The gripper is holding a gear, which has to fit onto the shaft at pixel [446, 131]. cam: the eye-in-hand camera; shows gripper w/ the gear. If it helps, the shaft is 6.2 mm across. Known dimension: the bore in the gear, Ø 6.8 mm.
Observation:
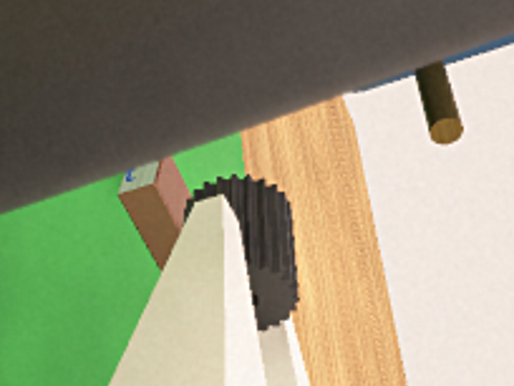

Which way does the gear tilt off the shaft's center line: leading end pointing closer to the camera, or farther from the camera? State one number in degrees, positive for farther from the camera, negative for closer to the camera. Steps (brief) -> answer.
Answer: If it were straight, the gear would be seen about 43° from end-on
It's seen about 46° from end-on
Its rear end leans 46 - 43 = 3° farther from the camera, so its leading end points closer to the camera
Answer: -3
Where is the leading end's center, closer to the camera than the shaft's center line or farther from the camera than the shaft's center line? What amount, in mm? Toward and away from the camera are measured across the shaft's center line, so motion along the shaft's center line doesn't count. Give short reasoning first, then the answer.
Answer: Leading end at (238, 213), shaft at (446, 131)
Gap along the axis ≈ 6.1 mm
Pushed straight on, it lands at (238, 193)
Its miss has a component of 32.3 px farther from the camera
Scale that way ≈ 3.98 px/mm
Offset = 32.3 / 3.98 = 8.1 mm
Answer: Farther, 8.1 mm
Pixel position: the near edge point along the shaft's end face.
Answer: (446, 118)
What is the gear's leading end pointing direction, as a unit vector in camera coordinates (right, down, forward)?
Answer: [-0.02, -0.77, 0.64]
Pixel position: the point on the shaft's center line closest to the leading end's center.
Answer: (452, 152)
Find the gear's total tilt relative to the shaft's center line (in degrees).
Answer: 3 deg
